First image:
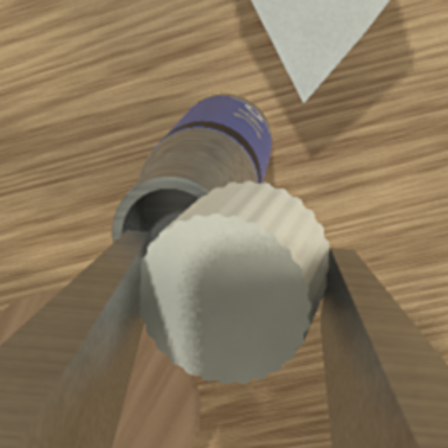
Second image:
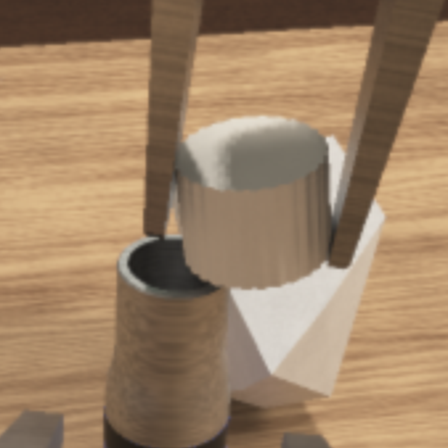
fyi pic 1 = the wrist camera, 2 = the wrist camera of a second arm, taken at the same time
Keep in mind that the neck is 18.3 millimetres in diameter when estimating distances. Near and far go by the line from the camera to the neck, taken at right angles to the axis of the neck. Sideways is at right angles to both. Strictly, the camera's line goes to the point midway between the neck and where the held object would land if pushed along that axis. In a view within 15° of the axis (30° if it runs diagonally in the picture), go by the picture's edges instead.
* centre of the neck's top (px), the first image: (171, 237)
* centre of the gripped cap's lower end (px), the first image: (252, 258)
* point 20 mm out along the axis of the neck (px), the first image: (142, 287)
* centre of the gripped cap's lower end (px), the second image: (257, 248)
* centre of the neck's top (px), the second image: (175, 264)
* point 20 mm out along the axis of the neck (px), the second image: (181, 151)
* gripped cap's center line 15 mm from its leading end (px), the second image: (251, 162)
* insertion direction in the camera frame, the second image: [-0.04, 0.76, 0.65]
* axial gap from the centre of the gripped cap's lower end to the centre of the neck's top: 4.5 mm
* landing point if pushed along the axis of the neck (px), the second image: (255, 273)
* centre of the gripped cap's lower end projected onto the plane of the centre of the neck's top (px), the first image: (255, 247)
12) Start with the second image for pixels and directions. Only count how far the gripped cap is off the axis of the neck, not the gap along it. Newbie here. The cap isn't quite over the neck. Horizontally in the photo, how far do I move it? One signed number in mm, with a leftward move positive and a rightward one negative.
+12.6 mm
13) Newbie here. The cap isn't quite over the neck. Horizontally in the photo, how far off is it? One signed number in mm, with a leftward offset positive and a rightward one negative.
-12.6 mm
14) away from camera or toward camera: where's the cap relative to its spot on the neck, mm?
toward camera, 0.9 mm
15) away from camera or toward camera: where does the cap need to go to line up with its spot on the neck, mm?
away from camera, 0.9 mm
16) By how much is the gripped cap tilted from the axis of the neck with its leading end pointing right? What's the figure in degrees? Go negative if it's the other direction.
9
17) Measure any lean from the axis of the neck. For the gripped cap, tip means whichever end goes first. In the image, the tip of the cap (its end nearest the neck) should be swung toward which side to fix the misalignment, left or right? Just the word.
left
